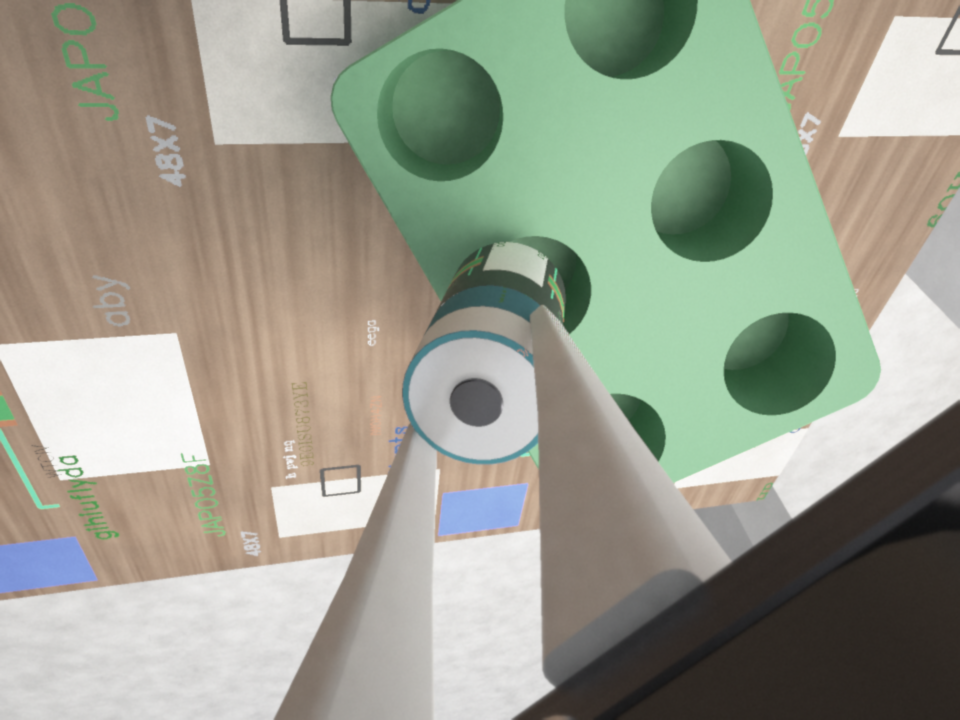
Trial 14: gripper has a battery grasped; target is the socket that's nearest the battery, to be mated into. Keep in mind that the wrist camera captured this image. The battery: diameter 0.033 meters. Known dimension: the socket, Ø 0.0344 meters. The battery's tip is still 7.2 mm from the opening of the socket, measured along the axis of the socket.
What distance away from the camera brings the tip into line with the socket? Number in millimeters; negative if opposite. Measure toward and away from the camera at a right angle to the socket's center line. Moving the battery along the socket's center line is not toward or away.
2.4
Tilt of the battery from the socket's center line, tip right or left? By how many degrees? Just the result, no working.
Right, 8.8°
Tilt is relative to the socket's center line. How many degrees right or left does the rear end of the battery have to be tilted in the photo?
8.8° right.
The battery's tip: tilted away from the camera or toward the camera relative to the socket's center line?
Toward
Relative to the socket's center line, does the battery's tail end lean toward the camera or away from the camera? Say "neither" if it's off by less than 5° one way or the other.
neither
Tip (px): [507, 297]
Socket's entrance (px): [533, 293]
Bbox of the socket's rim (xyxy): [476, 236, 591, 347]
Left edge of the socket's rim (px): [476, 303]
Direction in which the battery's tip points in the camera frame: [0.14, -0.44, 0.89]
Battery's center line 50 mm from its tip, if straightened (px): [515, 362]
